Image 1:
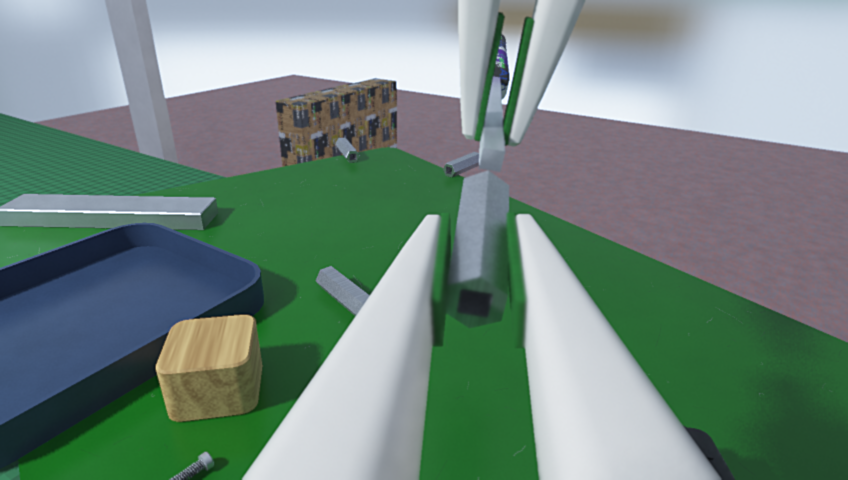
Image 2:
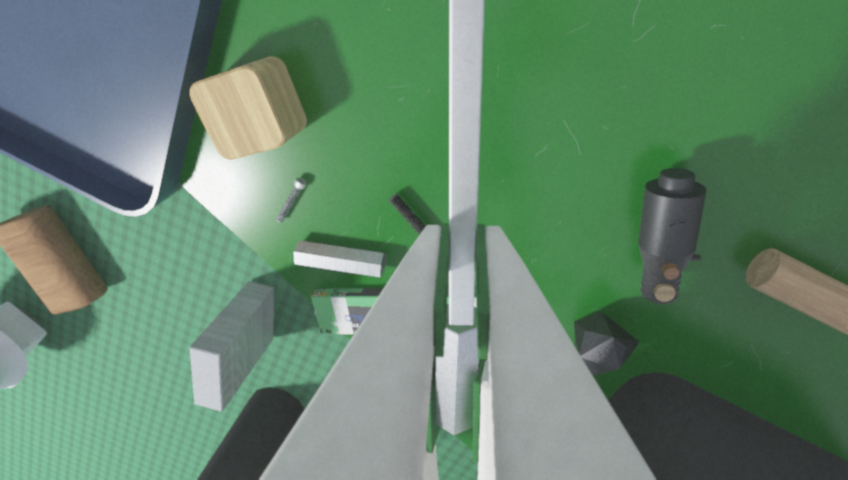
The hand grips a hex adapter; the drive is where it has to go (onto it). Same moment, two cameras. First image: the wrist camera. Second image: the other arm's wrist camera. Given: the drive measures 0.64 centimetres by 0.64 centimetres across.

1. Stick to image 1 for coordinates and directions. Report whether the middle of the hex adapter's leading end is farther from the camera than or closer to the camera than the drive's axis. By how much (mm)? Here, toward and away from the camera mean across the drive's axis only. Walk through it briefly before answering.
Image 1: leading end at (484, 192), drive at (491, 160)
Image 2: leading end at (459, 316), drive at (461, 316)
Let g be the gap along the axis, d the offset away from image 1's camera, and s the offset to the right in image 1
s ≈ -2.0 mm
In image 1 it looks 8.9 mm out along the axis: 0.38 g + 0.93 d + 0.02 s = 8.9
In image 2 it looks -0.2 mm out along the axis: 0.76 g - 0.64 d + 0.12 s = -0.2
Solving: g = 6.1 mm, d = 7.1 mm
Answer: Farther, 7.1 mm

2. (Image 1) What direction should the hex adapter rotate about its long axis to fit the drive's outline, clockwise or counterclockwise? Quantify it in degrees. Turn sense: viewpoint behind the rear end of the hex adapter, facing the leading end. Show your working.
Across its leading end, its midline runs from (462, 189) to (506, 195)
Matched to the drive, that would run from (462, 188) to (506, 196)
So it's rolled about 2° counterclockwise
Answer: Clockwise, 2°

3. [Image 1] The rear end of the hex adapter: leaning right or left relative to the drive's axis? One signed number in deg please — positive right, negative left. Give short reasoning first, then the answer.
Leading end at (484, 192)
30 mm back along its center line: (478, 255)
If it were straight, that would be at (483, 249)
The difference has a component of 4.1 px left
At about 4.36 px/mm, that's 4.1 / 4.36 = 0.9 mm
Its rear end leans asin(0.9 / 30) = 2° that way, so its leading end points right
Answer: -2

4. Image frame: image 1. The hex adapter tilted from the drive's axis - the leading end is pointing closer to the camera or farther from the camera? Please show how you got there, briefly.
Leading end at (484, 192)
30 mm back along its center line: (478, 255)
If it were straight, that would be at (483, 249)
The difference has a component of 6.3 px farther from the camera
At about 3.66 px/mm, that's 6.3 / 3.66 = 1.7 mm
Its rear end leans asin(1.7 / 30) = 3° that way, so its leading end points closer to the camera
Answer: Closer
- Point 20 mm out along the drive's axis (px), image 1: (491, 190)
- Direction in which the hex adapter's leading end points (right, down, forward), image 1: [0.14, -0.56, 0.82]
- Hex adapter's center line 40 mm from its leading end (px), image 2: (455, 403)
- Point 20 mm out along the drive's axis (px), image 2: (460, 370)
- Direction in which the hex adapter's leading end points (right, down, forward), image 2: [-0.01, -0.81, -0.59]
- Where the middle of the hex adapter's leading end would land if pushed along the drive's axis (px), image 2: (459, 299)
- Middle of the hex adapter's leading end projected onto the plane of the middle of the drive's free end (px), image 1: (484, 183)
